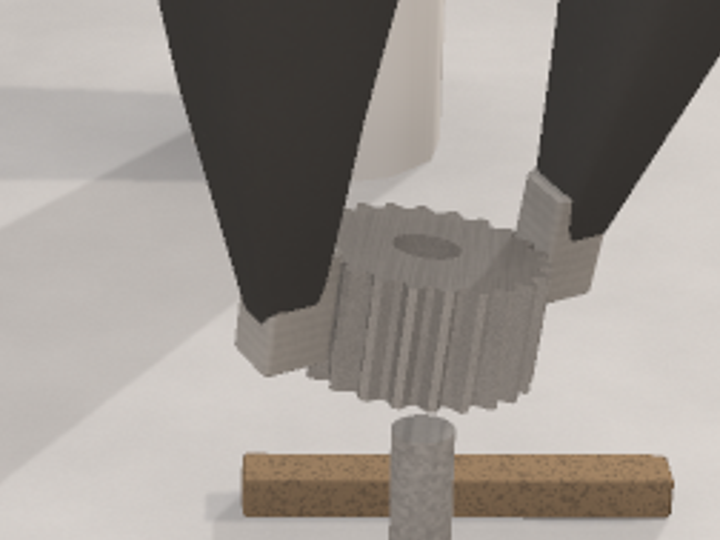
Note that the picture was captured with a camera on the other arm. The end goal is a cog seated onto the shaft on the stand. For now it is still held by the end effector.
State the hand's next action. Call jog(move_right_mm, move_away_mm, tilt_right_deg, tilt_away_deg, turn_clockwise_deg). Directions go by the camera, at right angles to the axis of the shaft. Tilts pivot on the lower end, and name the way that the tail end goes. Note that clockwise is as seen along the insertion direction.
jog(1.8, 4.6, -7, -3, 0)
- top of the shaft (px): (423, 428)
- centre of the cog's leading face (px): (410, 362)
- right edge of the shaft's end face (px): (455, 429)
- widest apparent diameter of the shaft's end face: 64 px
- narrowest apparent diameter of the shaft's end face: 29 px
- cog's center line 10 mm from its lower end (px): (421, 284)
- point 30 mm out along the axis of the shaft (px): (429, 200)
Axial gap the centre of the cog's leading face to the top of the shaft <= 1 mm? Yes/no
no
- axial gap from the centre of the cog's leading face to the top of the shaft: 11.2 mm
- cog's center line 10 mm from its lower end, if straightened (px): (412, 284)
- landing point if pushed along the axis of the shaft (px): (408, 444)
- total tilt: 7°
